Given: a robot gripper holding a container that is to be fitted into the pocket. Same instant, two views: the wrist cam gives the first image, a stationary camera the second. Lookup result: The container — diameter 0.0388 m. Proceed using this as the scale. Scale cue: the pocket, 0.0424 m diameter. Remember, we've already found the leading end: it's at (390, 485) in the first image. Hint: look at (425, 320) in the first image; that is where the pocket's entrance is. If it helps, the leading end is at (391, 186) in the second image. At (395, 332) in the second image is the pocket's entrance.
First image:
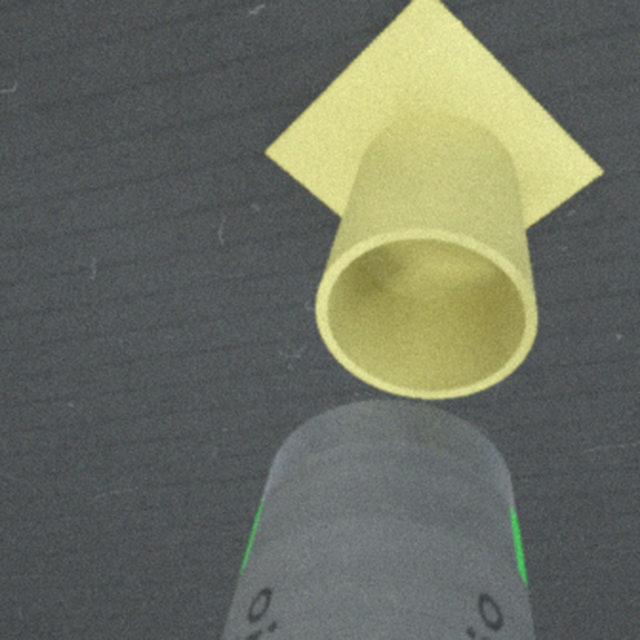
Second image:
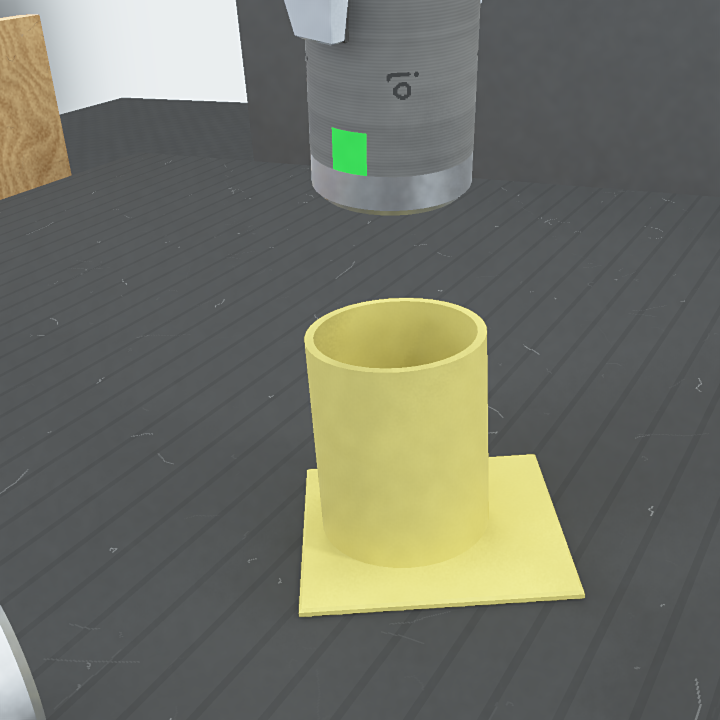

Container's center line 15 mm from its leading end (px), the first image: (384, 574)
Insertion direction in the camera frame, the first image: [0.09, -0.49, 0.87]
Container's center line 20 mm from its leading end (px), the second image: (391, 105)
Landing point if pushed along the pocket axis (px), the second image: (399, 326)
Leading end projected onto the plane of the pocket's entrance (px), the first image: (409, 325)
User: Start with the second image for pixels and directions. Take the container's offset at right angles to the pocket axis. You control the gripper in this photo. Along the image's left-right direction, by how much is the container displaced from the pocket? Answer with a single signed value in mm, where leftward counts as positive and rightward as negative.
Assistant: -1.1 mm
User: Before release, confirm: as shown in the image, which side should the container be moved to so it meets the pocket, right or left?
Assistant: Left
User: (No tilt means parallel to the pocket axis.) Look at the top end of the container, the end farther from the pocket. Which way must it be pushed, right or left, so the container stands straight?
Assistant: Left
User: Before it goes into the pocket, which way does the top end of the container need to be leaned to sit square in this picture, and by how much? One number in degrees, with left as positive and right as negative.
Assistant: 3°
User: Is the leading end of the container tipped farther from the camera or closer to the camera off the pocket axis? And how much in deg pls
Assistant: 7° farther
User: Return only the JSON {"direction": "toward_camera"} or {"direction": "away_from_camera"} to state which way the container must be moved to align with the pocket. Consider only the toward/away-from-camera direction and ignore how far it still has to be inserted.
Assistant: {"direction": "toward_camera"}
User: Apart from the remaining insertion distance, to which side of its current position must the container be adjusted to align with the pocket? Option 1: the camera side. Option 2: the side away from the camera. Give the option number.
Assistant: 1
